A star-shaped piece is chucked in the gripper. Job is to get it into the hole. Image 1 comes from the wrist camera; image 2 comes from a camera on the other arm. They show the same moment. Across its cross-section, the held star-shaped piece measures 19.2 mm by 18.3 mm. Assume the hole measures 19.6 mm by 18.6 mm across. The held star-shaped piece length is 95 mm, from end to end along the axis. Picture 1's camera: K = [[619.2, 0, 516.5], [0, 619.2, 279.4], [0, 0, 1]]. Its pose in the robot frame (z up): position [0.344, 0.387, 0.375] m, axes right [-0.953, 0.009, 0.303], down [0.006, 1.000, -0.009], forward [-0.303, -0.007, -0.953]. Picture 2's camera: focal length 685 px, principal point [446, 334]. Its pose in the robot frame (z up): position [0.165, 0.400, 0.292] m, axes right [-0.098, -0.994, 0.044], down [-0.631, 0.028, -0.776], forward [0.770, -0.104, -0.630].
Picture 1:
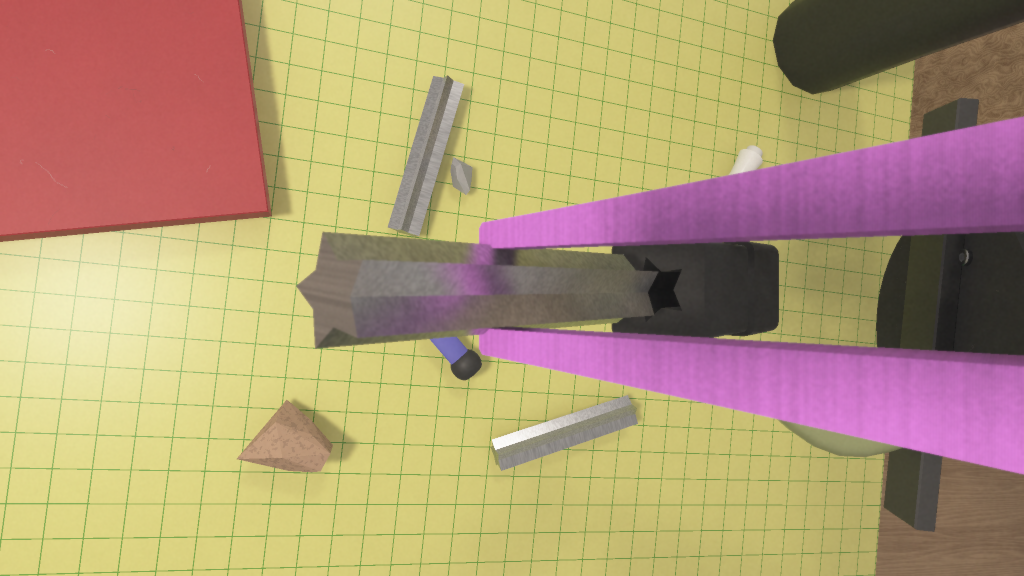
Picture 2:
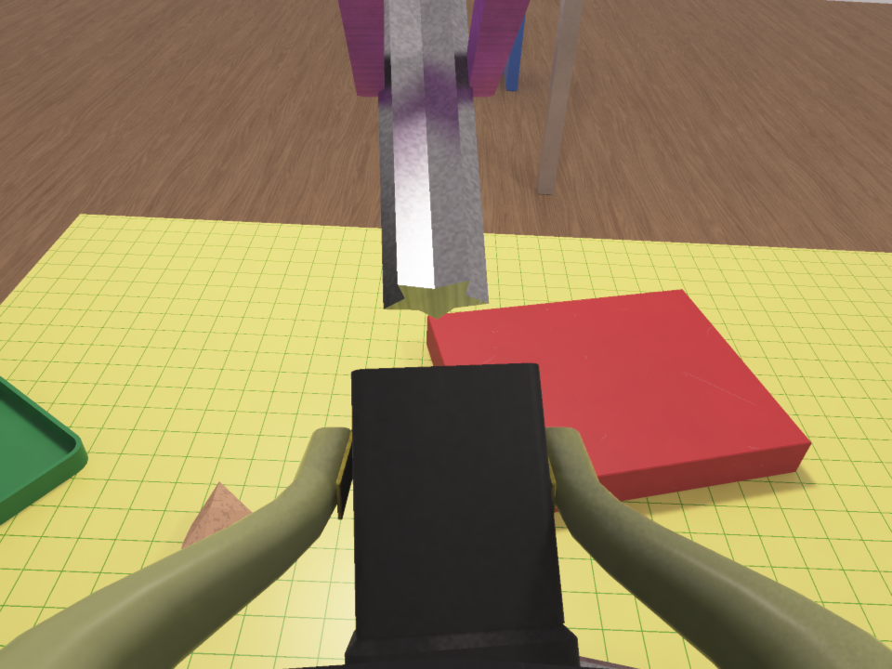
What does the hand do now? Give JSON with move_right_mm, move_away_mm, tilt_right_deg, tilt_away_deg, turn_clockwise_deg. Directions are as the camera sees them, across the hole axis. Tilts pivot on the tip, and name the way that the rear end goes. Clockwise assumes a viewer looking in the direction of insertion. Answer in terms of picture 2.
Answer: {"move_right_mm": -0.1, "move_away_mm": 0.0, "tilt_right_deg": 0, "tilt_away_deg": -1, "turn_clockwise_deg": -6}

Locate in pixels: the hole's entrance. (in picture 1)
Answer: [655, 289]

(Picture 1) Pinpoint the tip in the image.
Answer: [629, 290]

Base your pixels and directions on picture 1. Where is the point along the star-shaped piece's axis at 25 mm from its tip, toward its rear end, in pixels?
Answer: [578, 290]

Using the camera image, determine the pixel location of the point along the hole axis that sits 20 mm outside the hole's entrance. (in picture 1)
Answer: [622, 290]

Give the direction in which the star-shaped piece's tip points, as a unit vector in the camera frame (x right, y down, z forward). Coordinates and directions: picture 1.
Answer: [0.64, 0.01, 0.76]

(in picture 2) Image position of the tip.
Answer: [435, 300]

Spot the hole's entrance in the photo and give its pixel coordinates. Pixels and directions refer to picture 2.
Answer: [440, 387]

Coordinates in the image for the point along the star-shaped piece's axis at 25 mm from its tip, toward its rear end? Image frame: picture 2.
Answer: [429, 176]

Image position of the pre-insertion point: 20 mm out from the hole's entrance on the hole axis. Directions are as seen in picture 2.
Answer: [433, 278]

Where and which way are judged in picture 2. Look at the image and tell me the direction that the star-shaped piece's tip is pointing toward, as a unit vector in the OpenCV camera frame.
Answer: [0.05, 0.95, -0.32]

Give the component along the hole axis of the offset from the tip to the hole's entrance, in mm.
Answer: 15.8

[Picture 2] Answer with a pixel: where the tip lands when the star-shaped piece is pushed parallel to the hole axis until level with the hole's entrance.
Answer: [440, 387]

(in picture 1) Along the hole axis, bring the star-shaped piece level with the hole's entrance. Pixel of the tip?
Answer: [655, 289]
